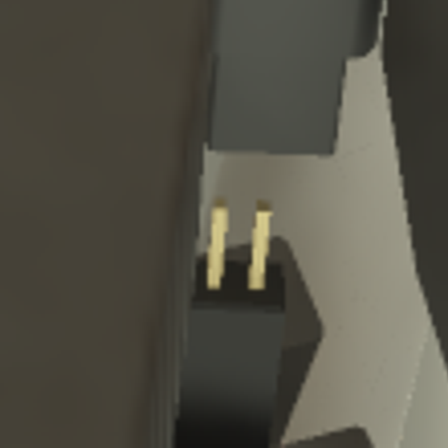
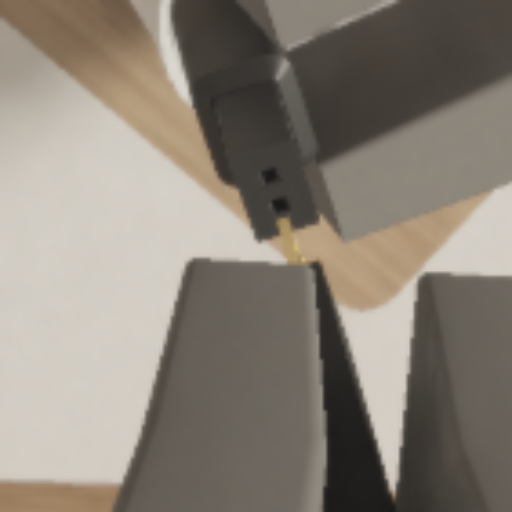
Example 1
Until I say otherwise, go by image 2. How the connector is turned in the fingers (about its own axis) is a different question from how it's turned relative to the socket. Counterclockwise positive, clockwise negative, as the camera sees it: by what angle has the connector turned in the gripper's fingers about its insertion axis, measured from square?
21°
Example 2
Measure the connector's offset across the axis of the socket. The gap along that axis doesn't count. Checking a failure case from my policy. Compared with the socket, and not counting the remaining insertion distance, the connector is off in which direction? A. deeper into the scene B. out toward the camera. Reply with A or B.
B
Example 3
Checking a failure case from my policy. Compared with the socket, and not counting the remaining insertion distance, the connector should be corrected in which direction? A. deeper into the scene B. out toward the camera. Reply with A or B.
A
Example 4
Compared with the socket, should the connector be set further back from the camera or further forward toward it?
Further back
